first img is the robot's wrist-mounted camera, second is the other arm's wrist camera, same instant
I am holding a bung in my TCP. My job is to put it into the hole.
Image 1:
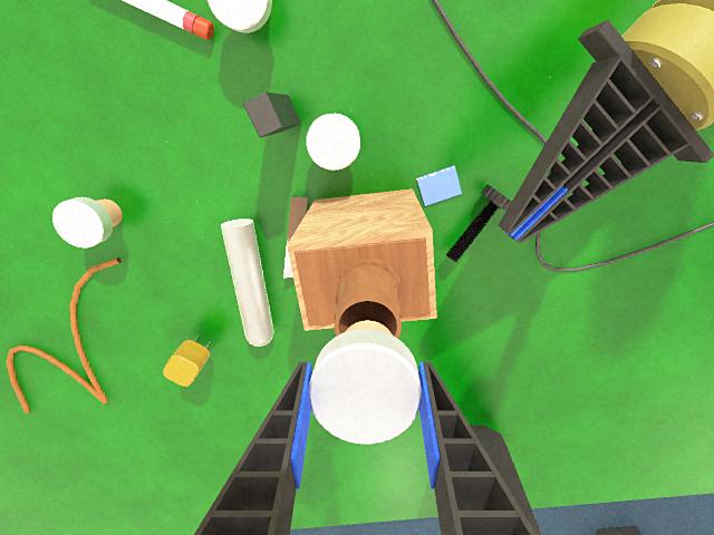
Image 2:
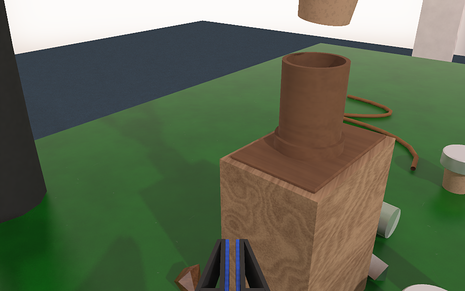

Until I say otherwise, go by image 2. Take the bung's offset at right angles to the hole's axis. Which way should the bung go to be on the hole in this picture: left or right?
left

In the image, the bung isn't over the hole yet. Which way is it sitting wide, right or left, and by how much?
Right, 1.6 mm

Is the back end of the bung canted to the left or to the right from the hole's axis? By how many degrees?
right, 7 degrees

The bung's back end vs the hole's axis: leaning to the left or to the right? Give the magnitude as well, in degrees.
right, 7 degrees

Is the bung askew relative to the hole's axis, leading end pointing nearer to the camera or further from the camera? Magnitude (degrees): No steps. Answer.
further, 4 degrees
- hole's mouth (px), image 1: [367, 326]
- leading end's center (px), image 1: [367, 345]
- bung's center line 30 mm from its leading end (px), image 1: [365, 383]
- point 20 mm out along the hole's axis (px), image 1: [367, 351]
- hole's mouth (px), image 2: [315, 59]
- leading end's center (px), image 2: [323, 18]
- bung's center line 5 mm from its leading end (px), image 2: [326, 7]
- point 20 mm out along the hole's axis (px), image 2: [320, 15]
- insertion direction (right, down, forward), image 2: [0.01, 0.89, 0.45]
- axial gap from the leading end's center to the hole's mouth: 19.0 mm
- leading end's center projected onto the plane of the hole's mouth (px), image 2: [319, 60]
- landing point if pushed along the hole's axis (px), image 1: [368, 322]

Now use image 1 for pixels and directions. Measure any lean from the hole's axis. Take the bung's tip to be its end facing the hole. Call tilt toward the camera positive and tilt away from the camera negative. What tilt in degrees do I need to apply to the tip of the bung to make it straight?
+8°

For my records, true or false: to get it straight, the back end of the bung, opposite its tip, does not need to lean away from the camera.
False
